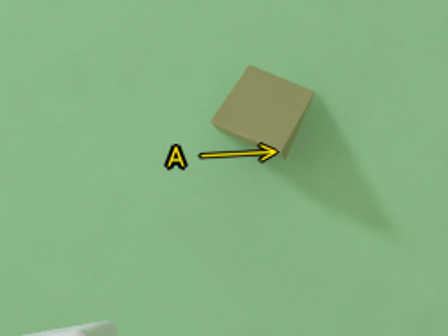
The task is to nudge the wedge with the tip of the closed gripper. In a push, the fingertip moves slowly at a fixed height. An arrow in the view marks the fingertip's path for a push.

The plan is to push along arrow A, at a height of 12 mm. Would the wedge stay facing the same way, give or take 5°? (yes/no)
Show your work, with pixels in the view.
The push goes from [201, 155] to [275, 151].
In the view, it goes mostly right.
The center of mass is at [261, 118].
The push's line passes below the center of mass.
Pushing right, below the center of mass, turns it counterclockwise.
Answer: no
